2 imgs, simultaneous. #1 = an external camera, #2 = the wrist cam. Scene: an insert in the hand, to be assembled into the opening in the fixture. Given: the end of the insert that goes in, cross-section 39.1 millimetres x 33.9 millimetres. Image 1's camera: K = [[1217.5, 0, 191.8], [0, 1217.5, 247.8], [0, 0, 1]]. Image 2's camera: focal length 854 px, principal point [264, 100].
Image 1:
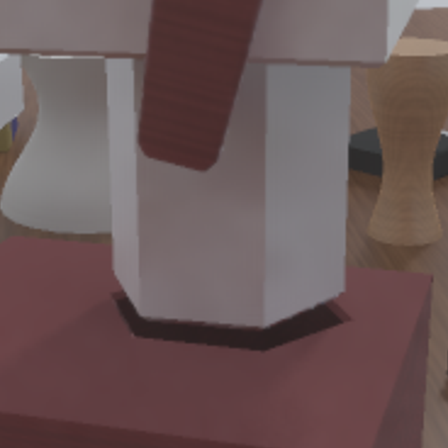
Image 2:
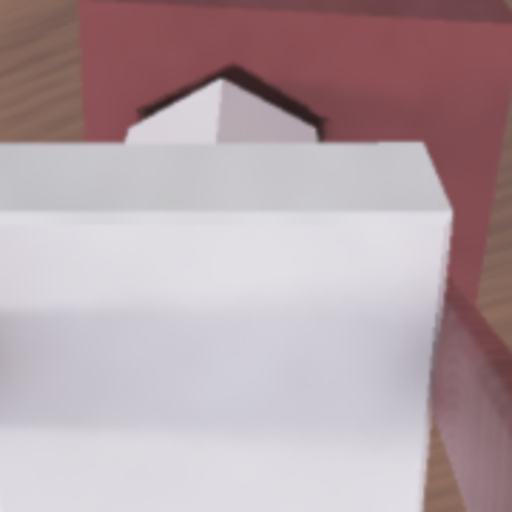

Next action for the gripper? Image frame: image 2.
Swing the insert's back end 4° left, pivoting on its tip. Twist it 2° clockwise, as seen from its back end. Shift the insert 1.3 mm right and 0.9 mm towards the camera. Then slide it straight in.
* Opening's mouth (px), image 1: [227, 306]
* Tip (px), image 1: [226, 288]
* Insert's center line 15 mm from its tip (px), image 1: [226, 202]
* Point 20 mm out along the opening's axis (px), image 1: [229, 188]
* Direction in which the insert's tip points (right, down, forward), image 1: [0.01, 0.94, 0.34]
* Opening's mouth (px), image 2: [232, 164]
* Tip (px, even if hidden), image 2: [223, 173]
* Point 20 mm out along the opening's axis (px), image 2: [222, 217]
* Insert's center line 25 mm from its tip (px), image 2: [218, 245]
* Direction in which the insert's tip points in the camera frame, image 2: [-0.01, -0.38, 0.92]
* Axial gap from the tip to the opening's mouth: 2.6 mm
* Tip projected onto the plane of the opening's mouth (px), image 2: [224, 167]
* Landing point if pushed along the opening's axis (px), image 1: [226, 303]
